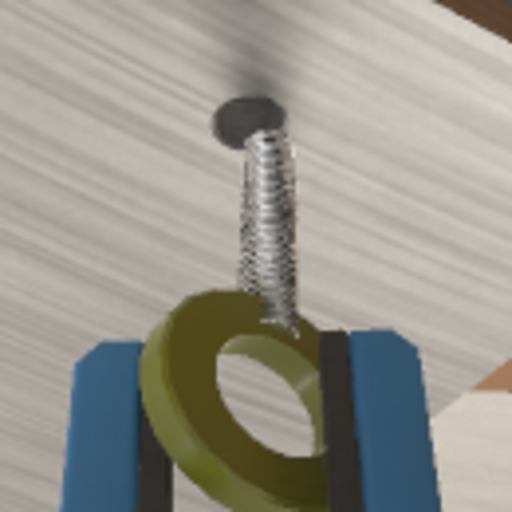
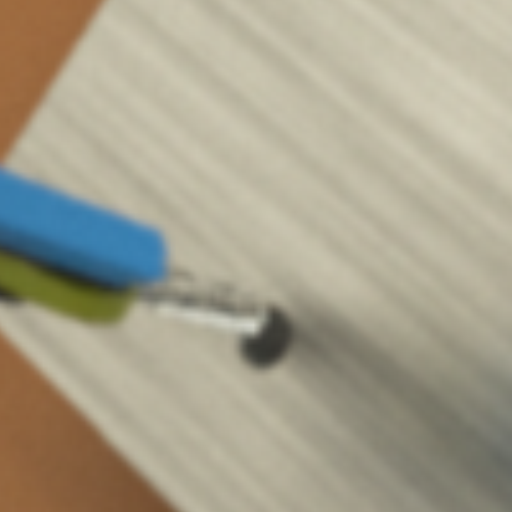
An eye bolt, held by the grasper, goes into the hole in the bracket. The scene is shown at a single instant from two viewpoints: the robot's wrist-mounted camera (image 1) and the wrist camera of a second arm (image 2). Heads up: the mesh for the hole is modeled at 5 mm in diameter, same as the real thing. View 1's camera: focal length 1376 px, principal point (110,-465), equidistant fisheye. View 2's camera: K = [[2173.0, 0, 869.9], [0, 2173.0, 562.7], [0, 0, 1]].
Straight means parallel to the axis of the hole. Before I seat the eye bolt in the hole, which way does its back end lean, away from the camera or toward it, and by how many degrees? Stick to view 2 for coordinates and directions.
Toward the camera, by 3 degrees.
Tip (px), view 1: (269,148)
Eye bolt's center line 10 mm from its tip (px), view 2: (167,291)

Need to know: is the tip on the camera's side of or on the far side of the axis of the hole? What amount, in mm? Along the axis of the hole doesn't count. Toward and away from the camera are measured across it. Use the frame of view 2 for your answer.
Far side, 2 mm

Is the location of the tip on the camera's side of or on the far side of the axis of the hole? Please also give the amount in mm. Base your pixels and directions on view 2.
Far side, 2 mm
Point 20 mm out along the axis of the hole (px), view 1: (257,329)
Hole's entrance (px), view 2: (264,337)
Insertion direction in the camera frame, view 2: [0.42, 0.14, 0.90]
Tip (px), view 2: (248,314)

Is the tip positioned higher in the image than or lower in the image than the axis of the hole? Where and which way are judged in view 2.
Higher
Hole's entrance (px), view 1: (249,123)
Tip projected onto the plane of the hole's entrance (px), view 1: (268,142)
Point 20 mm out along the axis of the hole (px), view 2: (88,277)
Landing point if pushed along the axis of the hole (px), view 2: (253,316)
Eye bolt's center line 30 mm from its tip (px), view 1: (265,465)

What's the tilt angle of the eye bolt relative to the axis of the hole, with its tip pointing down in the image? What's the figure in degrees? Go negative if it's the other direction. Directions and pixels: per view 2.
-3

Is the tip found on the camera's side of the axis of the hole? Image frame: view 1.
No

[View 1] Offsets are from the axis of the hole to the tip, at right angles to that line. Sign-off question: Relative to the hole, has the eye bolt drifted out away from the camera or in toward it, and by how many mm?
Out away from the camera, 2 mm
